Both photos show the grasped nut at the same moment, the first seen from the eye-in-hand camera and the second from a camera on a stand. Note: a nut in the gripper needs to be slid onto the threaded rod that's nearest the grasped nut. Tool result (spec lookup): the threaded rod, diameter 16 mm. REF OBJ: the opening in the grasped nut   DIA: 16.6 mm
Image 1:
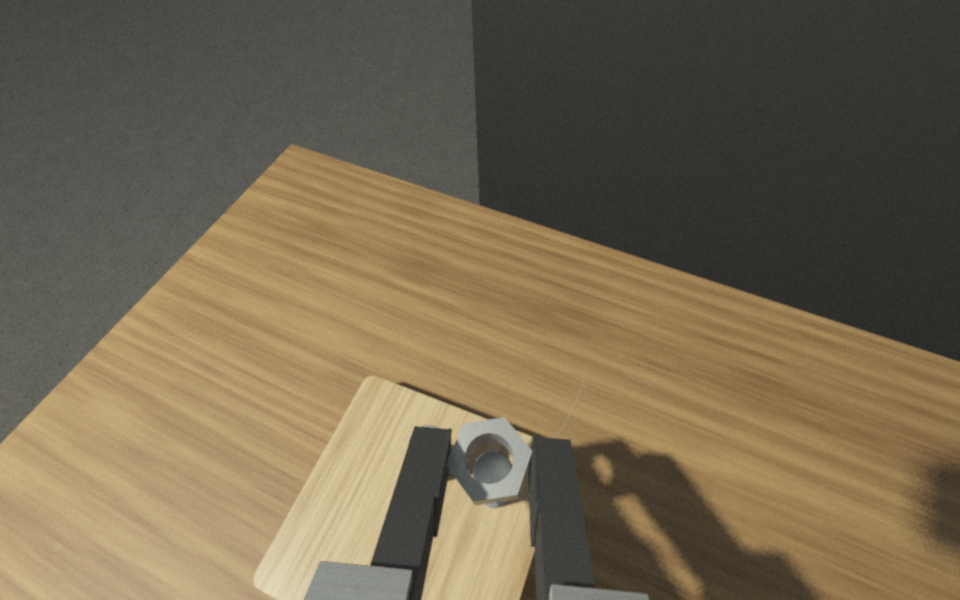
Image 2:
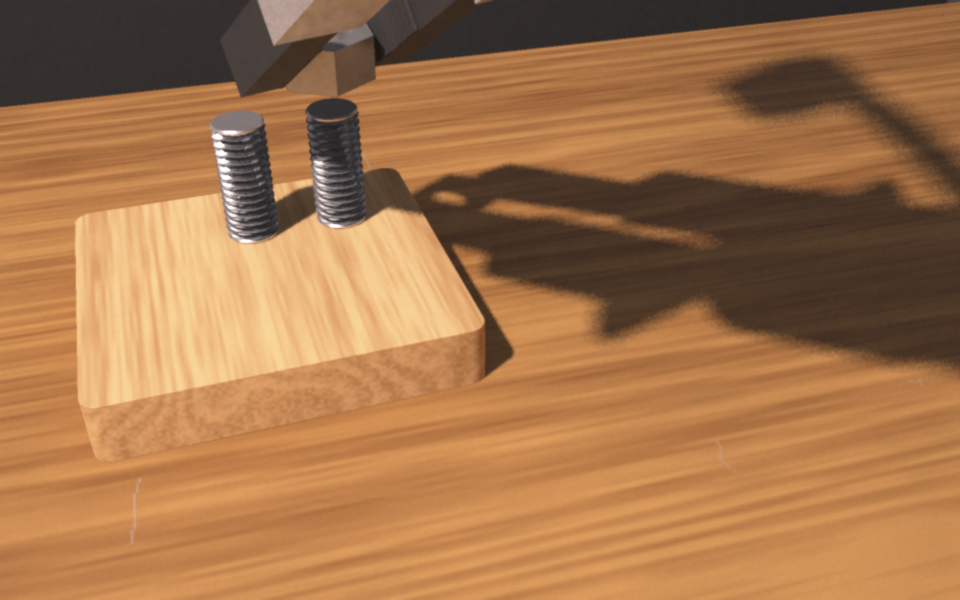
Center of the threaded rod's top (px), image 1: (492, 470)
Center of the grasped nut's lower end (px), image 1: (490, 464)
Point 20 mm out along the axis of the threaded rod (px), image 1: (492, 457)
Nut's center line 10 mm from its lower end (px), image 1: (489, 459)
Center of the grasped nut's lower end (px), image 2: (326, 74)
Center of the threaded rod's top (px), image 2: (331, 107)
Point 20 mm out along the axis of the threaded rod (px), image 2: (325, 42)
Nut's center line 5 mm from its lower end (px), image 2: (325, 58)
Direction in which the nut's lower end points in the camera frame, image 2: [-0.01, 0.78, 0.62]
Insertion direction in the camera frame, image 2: [0.01, 0.83, 0.56]
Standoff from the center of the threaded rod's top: 11 mm
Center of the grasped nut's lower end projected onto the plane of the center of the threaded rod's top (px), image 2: (330, 108)
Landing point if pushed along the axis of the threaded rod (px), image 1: (490, 471)

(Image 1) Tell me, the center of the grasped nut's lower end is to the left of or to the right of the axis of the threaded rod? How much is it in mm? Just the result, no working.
Left, 1 mm

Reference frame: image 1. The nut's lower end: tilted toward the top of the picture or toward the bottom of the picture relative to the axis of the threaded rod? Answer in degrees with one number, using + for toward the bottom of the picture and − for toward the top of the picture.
-4

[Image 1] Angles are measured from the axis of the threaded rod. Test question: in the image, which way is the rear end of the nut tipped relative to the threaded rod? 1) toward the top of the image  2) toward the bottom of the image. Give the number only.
2

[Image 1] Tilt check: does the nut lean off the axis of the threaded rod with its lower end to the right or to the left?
Right

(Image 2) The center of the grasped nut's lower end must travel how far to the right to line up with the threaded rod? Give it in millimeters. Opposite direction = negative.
0
